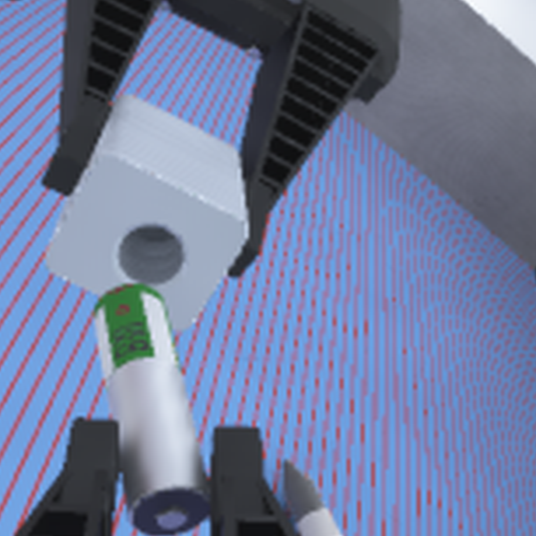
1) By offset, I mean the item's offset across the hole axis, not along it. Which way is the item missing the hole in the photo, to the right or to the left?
It's missing it to the left.
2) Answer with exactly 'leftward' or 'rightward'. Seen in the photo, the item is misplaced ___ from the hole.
leftward
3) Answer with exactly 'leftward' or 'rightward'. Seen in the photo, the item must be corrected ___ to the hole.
rightward
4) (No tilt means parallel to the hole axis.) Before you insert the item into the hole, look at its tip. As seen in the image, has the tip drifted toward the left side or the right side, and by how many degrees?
The left side, 13 degrees
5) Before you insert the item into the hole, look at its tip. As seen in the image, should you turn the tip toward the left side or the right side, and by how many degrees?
The right side, 13 degrees
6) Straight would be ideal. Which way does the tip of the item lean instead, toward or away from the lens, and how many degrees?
Toward the lens, 13°
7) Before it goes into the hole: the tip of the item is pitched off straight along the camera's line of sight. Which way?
Toward the lens
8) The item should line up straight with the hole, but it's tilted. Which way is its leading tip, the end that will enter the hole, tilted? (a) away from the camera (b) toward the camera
b
